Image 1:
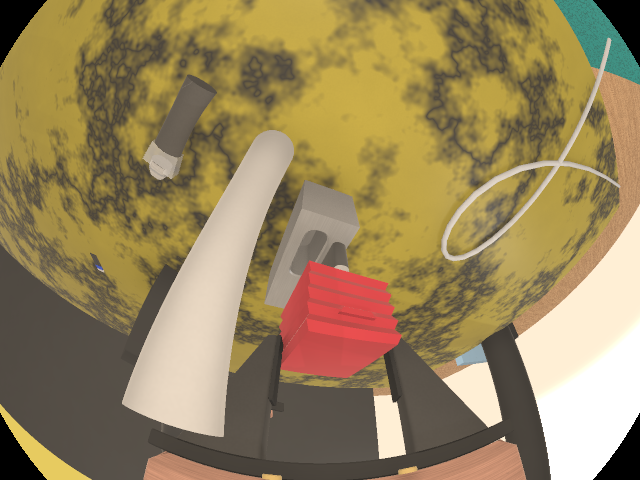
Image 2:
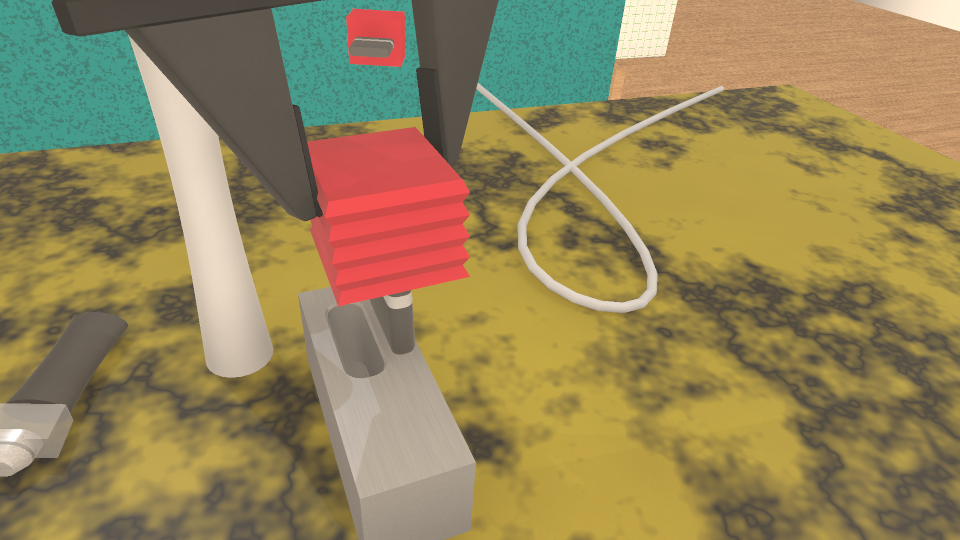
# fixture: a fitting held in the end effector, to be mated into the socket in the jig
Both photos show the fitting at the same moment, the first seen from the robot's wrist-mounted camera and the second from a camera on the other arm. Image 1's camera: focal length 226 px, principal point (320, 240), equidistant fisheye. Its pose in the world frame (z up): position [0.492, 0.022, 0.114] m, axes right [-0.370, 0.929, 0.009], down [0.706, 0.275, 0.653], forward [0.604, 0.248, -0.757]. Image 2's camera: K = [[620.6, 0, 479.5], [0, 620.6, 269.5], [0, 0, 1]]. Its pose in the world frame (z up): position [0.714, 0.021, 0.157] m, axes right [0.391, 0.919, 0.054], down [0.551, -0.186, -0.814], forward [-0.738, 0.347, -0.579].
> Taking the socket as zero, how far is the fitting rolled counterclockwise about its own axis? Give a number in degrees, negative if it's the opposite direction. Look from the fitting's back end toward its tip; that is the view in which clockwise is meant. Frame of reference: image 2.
-1
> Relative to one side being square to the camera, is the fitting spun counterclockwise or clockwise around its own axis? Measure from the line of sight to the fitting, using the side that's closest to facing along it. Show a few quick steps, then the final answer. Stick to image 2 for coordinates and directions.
Across its tip, its midline runs from (381, 327) to (402, 322)
Square to the camera, that would run from (381, 325) to (402, 323)
So it's rolled about 13° counterclockwise
=> counterclockwise
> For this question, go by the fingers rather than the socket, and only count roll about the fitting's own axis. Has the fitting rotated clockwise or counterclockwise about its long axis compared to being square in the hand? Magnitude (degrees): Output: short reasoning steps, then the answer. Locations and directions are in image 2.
Across its tip, its midline runs from (381, 327) to (402, 322)
Square in the fingers, that would run from (383, 329) to (400, 320)
So it's rolled about 22° clockwise
=> 22° clockwise
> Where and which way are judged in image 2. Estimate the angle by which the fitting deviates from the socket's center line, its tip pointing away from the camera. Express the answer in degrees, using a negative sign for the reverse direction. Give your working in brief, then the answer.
If it were straight, the fitting would be seen about 50° from end-on
It's seen about 52° from end-on
Its back end leans 52 - 50 = 2° farther from the camera, so its tip points closer to the camera
=> -2
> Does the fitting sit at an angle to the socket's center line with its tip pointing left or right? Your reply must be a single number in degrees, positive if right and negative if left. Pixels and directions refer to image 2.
+2
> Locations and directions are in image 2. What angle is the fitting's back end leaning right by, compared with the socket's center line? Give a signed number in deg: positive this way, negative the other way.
-2
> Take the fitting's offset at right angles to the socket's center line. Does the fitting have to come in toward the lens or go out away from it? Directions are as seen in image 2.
in
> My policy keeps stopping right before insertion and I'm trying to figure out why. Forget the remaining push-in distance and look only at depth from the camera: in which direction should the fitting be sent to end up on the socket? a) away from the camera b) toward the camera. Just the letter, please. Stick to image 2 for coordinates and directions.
b
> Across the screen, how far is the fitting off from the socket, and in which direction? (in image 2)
11.4 mm to the right
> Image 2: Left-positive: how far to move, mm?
11.4 mm
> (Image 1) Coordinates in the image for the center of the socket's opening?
(307, 256)
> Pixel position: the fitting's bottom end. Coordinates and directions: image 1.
(328, 262)
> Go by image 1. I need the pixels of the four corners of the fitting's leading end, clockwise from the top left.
(334, 240), (346, 244), (323, 280), (313, 277)
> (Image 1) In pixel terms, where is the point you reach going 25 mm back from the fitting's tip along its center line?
(330, 299)
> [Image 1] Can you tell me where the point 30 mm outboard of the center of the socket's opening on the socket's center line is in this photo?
(305, 304)
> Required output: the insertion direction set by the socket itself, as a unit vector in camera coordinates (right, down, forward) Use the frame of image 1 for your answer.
[-0.01, -0.65, 0.76]
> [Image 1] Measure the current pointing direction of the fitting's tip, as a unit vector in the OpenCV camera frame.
[0.00, -0.61, 0.79]
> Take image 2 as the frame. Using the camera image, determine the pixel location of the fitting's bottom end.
(391, 324)
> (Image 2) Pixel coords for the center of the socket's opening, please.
(354, 336)
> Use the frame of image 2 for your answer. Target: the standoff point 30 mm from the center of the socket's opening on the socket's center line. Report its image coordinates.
(347, 254)
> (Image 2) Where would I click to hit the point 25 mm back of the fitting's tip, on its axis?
(385, 256)
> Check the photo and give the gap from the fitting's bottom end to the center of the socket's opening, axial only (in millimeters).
0.9
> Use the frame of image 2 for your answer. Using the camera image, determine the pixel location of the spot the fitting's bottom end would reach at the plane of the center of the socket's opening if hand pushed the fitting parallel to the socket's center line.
(391, 326)
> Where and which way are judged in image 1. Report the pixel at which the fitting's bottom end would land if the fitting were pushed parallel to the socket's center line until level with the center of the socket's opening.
(328, 261)
